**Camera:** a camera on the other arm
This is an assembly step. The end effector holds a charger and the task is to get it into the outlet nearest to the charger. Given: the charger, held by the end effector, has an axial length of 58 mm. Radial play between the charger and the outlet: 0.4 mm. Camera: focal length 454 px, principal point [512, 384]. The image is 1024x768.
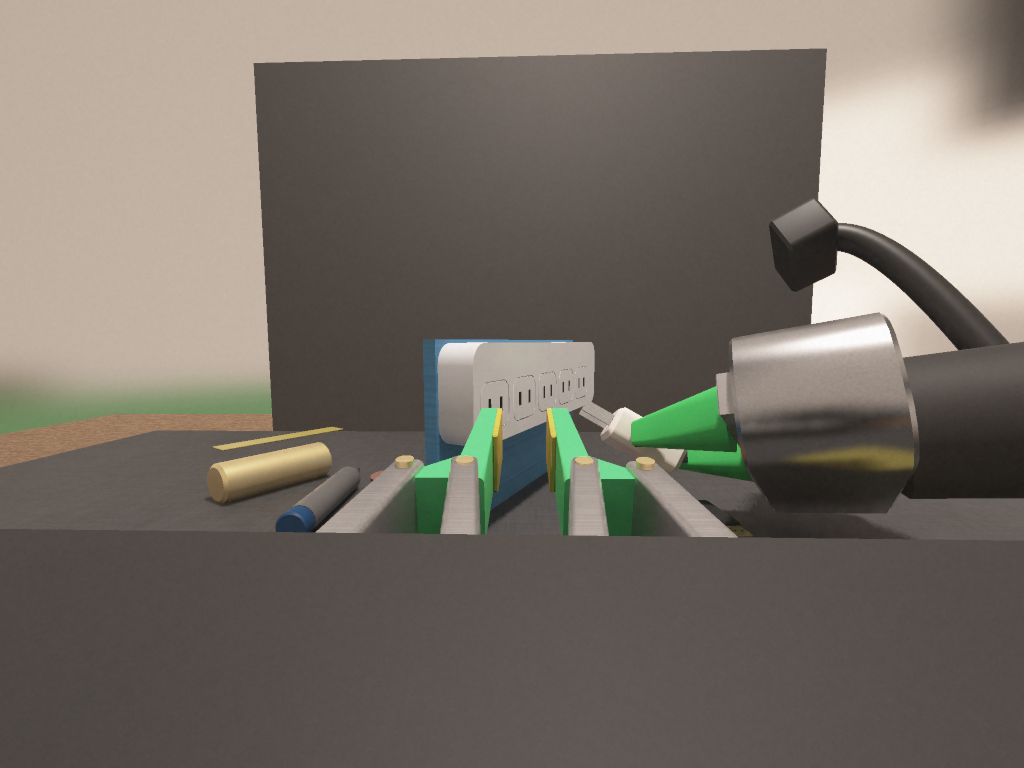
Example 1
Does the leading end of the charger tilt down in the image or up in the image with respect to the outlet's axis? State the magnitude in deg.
27 deg up
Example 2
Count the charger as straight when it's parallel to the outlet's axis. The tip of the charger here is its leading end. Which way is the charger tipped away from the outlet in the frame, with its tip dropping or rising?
rising
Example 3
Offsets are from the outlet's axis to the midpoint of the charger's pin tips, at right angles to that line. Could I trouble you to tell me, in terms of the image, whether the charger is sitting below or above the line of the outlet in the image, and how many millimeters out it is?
Below, 3.8 mm
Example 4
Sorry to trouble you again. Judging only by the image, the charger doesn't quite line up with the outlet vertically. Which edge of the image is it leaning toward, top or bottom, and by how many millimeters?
Bottom, 3.8 mm
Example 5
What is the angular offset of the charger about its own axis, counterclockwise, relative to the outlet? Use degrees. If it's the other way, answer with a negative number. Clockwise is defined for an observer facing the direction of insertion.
-27
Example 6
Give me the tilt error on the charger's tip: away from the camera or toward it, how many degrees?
Toward the camera, 20°
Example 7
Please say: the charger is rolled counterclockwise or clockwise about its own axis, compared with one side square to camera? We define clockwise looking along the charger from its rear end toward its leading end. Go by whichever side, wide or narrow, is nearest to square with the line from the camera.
Clockwise
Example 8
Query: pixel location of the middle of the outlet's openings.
[524, 397]
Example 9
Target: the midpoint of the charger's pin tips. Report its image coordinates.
[583, 407]
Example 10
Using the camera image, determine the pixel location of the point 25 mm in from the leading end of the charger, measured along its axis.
[622, 430]
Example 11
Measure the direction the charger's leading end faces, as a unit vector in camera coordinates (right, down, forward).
[-0.86, -0.50, 0.12]
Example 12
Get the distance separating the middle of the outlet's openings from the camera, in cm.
26.9 cm
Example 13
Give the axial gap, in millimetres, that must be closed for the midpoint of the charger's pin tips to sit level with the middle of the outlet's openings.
35.4 mm
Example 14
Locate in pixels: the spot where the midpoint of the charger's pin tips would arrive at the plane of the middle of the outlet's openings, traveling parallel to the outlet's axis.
[525, 403]
